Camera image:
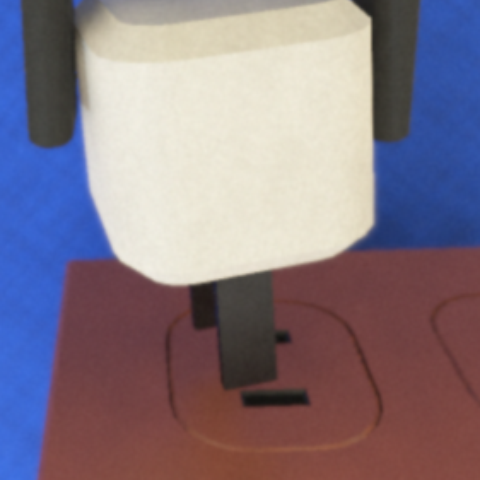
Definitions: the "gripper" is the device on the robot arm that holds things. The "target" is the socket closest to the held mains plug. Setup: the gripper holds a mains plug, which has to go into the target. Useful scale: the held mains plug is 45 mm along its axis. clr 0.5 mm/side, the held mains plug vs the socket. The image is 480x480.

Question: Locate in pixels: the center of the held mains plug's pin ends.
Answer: (232, 352)
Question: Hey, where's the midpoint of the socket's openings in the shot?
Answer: (267, 366)
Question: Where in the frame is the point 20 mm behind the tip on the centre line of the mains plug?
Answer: (222, 202)
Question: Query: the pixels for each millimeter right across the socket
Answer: 8.0
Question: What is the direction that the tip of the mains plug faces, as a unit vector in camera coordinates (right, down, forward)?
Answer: [0.09, 0.95, 0.30]
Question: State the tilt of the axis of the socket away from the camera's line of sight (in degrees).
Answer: 55
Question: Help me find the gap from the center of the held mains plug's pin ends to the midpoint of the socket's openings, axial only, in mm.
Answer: 5
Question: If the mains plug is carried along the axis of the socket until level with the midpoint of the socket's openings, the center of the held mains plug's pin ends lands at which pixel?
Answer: (232, 385)
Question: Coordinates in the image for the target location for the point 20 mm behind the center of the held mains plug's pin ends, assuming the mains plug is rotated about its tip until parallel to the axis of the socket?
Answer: (233, 201)
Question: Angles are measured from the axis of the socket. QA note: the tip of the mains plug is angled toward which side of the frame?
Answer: Right
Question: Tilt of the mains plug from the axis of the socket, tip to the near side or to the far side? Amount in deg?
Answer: 0°
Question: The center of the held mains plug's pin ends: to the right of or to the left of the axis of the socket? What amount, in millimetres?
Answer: 4 mm left
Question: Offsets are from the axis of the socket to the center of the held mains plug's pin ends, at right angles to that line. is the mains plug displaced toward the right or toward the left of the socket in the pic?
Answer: toward the left
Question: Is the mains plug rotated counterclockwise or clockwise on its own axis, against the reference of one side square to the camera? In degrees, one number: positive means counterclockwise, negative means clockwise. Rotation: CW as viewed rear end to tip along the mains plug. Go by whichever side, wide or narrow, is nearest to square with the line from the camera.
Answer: 15
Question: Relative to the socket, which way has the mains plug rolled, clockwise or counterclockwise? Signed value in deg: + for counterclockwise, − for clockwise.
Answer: 11
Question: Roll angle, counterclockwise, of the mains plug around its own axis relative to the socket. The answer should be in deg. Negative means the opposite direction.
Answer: 11
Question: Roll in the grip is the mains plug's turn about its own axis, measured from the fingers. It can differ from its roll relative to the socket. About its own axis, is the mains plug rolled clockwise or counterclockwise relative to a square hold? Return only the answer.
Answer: Counterclockwise
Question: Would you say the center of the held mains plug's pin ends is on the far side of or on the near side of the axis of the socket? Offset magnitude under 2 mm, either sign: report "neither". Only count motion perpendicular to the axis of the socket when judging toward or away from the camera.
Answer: Near side
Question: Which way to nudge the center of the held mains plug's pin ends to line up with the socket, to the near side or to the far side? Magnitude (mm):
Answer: 4 mm to the far side
